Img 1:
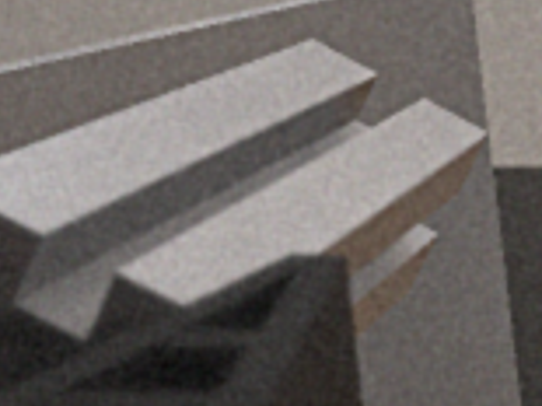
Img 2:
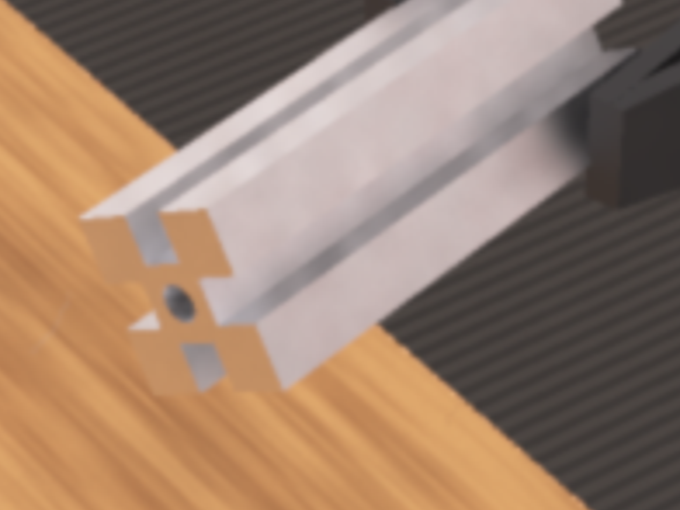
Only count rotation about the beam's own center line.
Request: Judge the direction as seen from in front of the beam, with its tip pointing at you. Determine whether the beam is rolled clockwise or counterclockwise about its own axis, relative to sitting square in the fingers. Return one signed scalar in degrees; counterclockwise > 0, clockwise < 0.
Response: 30
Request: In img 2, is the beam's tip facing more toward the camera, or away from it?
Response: toward
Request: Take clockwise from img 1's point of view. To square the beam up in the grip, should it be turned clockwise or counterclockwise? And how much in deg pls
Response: counterclockwise, 30°
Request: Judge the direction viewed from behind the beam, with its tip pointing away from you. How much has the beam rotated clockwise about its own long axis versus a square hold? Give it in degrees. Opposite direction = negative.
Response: 30
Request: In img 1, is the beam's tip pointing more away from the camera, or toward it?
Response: away
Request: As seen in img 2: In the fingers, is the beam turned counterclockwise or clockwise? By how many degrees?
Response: counterclockwise, 30°
